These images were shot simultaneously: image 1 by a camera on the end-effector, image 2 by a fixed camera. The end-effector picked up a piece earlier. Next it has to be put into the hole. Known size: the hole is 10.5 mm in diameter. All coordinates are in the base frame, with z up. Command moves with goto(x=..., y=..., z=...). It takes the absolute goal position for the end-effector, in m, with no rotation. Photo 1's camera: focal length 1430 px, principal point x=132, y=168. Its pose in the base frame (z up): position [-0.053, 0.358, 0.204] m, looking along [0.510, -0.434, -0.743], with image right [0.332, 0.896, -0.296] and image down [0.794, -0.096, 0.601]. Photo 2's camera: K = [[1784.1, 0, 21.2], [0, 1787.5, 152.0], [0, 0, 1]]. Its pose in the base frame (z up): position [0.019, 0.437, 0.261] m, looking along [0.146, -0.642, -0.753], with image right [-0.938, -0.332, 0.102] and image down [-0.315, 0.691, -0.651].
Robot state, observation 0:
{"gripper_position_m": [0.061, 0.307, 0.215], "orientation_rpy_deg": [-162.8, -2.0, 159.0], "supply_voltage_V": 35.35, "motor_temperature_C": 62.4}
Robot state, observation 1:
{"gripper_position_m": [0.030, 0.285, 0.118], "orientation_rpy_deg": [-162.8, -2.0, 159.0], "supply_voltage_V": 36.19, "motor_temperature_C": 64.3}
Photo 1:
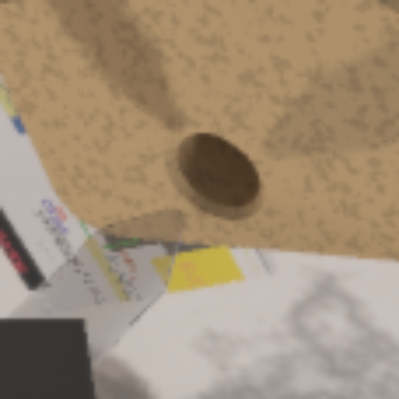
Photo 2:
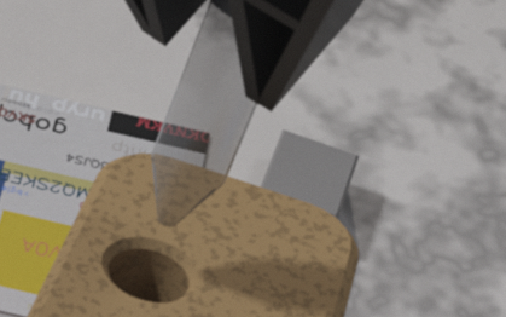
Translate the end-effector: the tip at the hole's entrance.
goto(x=0.030, y=0.287, z=0.111)

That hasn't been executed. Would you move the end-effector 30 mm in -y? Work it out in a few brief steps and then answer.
Now at [0.030, 0.285, 0.118]
Move by [0.000, -0.030, 0.000]
x: 0.030 + 0.000 = 0.030
y: 0.285 - 0.030 = 0.255
z: 0.118 + 0.000 = 0.118
Answer: goto(x=0.030, y=0.255, z=0.118)

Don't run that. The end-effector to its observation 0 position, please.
goto(x=0.061, y=0.307, z=0.215)
